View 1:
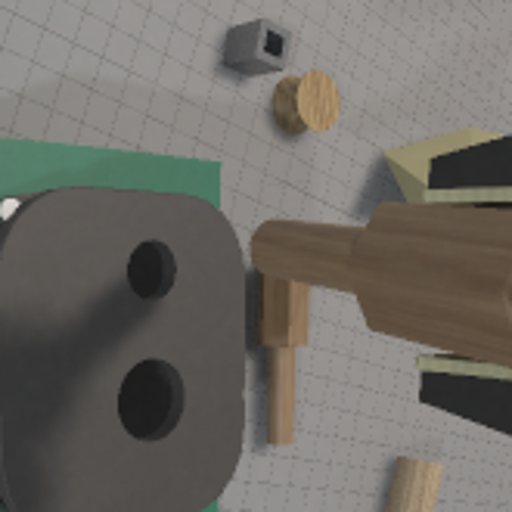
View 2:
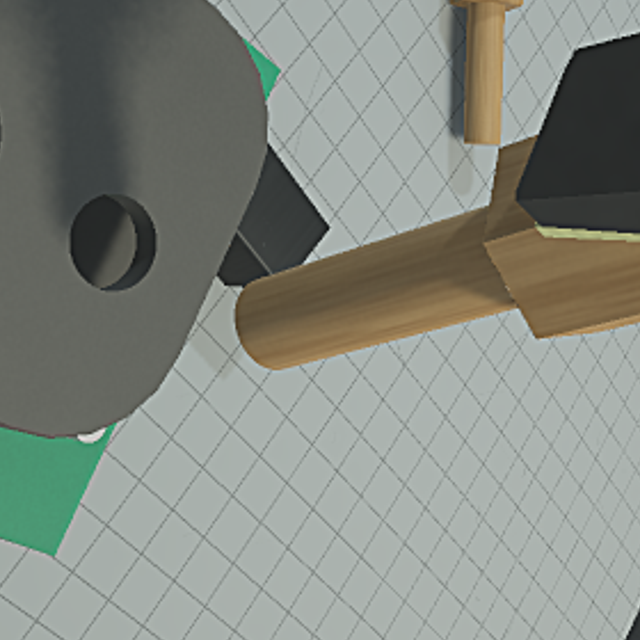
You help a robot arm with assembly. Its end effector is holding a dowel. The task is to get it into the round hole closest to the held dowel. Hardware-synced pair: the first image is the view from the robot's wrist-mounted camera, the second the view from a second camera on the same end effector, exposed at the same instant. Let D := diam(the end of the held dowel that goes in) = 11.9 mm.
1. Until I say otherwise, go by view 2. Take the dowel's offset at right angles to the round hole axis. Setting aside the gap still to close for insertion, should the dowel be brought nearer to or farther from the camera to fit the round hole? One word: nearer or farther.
nearer
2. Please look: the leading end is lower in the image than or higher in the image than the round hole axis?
Lower
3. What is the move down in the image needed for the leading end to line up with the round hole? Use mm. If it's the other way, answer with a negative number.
-9
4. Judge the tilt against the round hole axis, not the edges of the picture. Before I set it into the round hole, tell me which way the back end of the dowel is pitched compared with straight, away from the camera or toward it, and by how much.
Away from the camera by 2°
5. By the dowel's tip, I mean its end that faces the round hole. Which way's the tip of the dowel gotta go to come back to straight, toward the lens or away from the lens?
Away
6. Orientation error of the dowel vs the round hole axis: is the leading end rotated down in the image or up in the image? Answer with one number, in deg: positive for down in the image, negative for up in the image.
16
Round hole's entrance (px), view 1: (152, 270)
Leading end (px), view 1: (275, 247)
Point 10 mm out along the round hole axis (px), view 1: (178, 270)
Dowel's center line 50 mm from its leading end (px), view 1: (428, 271)
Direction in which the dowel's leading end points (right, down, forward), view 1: [-0.62, -0.17, 0.76]
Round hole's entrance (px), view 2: (114, 242)
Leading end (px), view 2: (271, 324)
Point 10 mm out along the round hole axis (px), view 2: (157, 245)
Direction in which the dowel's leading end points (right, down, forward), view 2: [-0.82, 0.20, 0.54]
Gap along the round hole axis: 33 mm
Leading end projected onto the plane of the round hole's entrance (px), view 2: (119, 306)
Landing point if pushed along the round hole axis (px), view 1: (178, 248)
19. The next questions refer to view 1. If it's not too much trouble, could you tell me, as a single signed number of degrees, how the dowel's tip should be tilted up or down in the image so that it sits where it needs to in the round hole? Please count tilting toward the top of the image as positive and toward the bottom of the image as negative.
-5°
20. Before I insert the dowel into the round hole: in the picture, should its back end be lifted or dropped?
Lifted
